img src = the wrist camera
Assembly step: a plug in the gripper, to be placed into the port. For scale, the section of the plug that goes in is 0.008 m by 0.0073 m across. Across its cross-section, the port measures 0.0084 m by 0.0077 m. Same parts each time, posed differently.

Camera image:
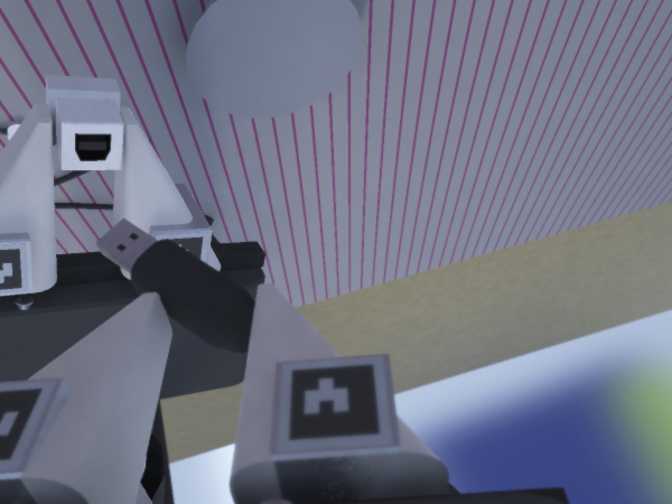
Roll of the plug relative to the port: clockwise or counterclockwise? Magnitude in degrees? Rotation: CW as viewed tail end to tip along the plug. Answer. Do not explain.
counterclockwise, 24°
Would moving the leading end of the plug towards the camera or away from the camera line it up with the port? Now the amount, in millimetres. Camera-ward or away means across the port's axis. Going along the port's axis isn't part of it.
towards, 5.5 mm
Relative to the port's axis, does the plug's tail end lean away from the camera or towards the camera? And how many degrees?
away, 7°

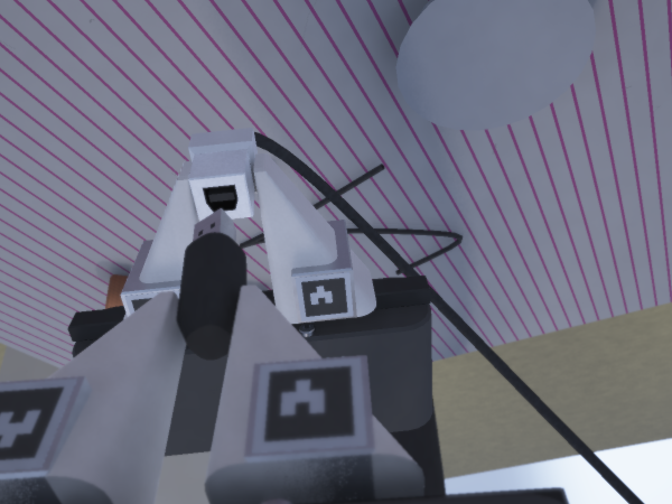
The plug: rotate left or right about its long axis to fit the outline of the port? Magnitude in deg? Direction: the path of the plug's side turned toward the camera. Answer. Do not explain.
right, 27°
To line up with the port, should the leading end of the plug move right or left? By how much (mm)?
0.0 mm
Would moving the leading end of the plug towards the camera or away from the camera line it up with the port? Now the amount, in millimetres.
0.0 mm
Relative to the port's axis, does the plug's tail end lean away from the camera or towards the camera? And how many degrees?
towards, 1°

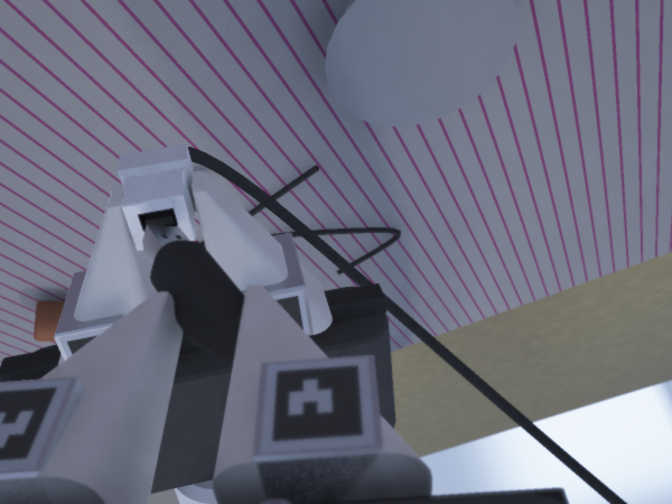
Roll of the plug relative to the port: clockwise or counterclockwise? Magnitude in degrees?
clockwise, 29°
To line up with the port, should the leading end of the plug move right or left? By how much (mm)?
0.0 mm
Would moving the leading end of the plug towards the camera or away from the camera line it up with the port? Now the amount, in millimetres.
towards, 2.2 mm
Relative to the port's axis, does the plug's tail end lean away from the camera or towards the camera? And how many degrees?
towards, 6°

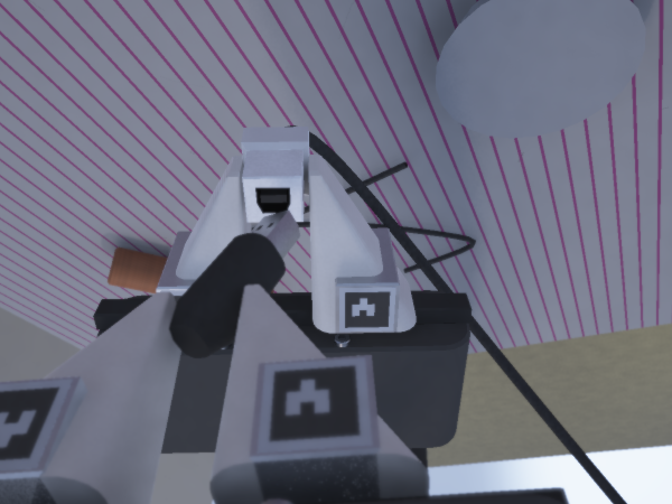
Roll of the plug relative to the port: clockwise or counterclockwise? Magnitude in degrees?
counterclockwise, 30°
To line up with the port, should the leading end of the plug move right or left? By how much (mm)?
left, 3.1 mm
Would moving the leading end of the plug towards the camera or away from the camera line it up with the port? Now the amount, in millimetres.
towards, 1.2 mm
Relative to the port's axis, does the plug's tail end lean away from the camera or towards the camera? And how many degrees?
away, 5°

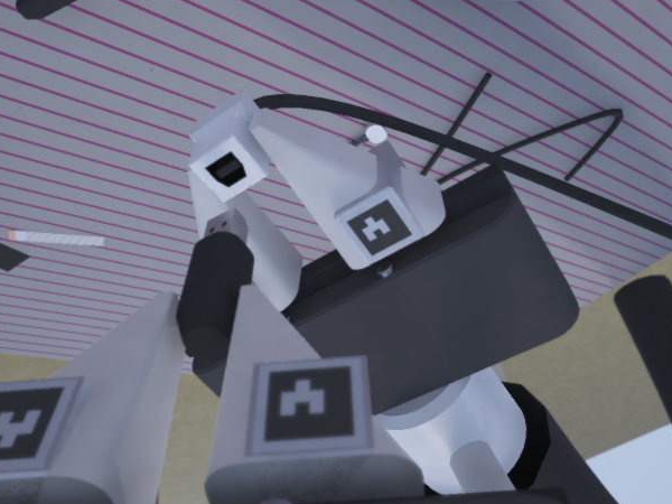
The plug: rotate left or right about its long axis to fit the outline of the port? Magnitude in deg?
left, 4°
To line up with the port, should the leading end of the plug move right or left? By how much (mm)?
left, 3.3 mm
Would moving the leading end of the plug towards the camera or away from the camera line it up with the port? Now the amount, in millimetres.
towards, 8.5 mm
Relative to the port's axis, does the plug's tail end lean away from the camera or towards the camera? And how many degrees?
0°

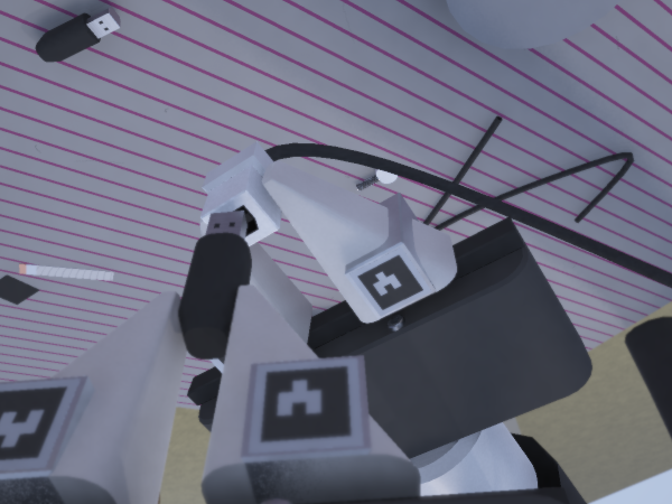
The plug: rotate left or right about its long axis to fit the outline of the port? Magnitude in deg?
left, 29°
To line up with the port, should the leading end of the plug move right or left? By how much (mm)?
right, 2.3 mm
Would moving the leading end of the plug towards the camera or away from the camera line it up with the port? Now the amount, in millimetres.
away, 0.8 mm
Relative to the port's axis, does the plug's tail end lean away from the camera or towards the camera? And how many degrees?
away, 2°

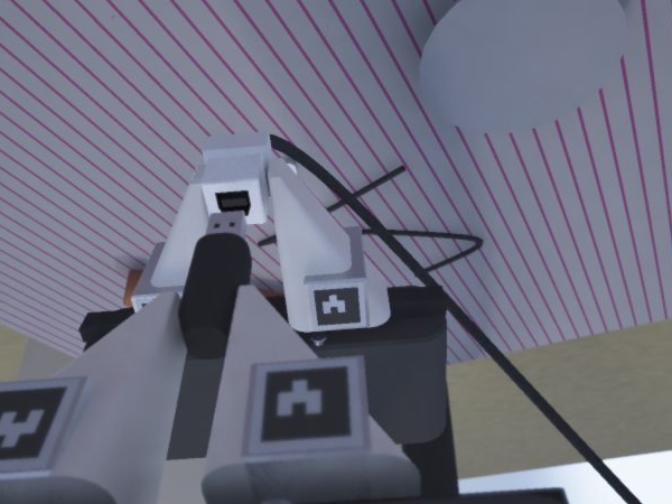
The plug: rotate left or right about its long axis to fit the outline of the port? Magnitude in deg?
0°
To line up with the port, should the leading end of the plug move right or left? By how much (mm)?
0.0 mm
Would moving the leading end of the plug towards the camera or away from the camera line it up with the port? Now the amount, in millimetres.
0.0 mm
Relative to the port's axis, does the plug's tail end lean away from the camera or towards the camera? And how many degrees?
0°

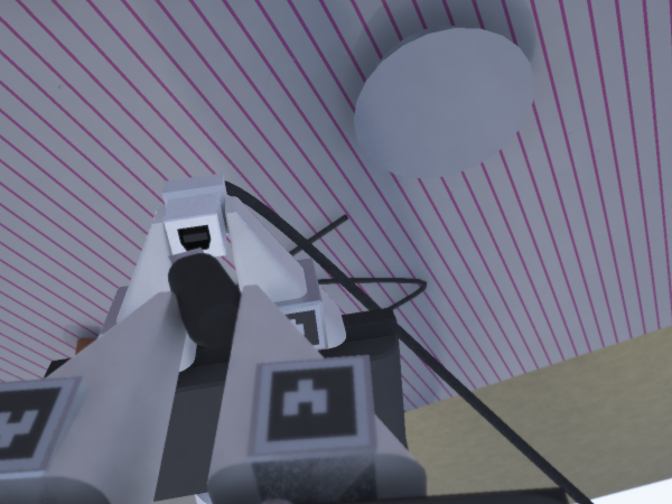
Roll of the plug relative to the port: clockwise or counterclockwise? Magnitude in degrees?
0°
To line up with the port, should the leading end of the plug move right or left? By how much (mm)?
right, 1.1 mm
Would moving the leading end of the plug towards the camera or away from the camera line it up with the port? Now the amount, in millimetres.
away, 2.5 mm
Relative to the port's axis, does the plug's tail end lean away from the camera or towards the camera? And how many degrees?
towards, 17°
